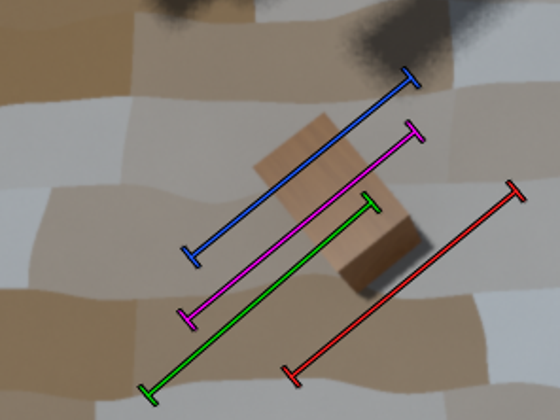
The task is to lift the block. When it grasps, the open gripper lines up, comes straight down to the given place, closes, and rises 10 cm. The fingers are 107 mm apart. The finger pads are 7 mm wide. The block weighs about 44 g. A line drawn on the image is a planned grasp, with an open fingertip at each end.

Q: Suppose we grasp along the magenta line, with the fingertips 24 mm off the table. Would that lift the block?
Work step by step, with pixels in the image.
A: Open fingertips: (187, 319) and (415, 131)
Way in: clear.
The fingers overlap it by 22 mm from their tips.
Width at the pads: 32 mm
Once gripped, the pads press on it head-on.
Weight: about 44 g
Center of mass: (340, 206), 4 mm horizontally from the middle of where it's gripped
The pads can hold that.
Answer: Yes
